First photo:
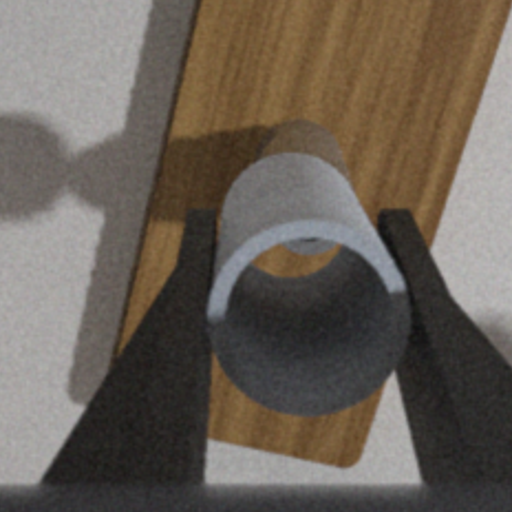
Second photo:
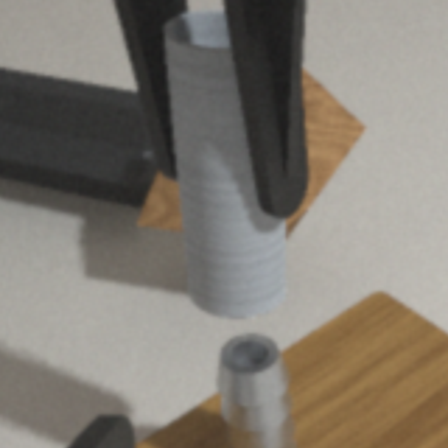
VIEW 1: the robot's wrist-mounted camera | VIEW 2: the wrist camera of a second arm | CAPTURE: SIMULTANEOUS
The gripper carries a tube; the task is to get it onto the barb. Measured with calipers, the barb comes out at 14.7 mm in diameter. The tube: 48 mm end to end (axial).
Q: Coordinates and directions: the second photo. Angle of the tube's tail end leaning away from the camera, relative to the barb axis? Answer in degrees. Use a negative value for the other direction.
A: +6.5
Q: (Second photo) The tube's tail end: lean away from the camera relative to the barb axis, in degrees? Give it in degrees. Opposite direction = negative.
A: +6.5
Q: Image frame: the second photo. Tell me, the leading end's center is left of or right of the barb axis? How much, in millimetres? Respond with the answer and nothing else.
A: left, 1 mm
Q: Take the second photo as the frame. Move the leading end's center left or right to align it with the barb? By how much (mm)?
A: right, 1 mm
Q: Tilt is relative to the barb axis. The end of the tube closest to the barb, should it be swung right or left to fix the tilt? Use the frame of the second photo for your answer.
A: It should be swung right.
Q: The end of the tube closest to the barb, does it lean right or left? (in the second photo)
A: It leans left.
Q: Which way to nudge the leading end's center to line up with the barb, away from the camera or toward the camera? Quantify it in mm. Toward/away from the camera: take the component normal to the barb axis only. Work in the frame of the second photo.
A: toward, 5 mm
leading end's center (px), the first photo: [290, 221]
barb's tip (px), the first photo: [309, 217]
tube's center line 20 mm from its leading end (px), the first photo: [296, 253]
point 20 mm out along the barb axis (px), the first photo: [320, 266]
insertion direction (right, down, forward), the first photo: [-0.02, -0.36, 0.93]
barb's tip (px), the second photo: [249, 353]
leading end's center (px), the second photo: [237, 292]
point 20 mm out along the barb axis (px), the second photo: [237, 271]
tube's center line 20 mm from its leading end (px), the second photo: [232, 194]
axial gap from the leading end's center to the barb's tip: 11 mm
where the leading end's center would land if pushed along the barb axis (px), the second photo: [244, 337]
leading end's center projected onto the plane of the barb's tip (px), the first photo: [286, 196]
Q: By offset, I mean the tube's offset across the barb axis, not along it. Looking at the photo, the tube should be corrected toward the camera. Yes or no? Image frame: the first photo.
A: No
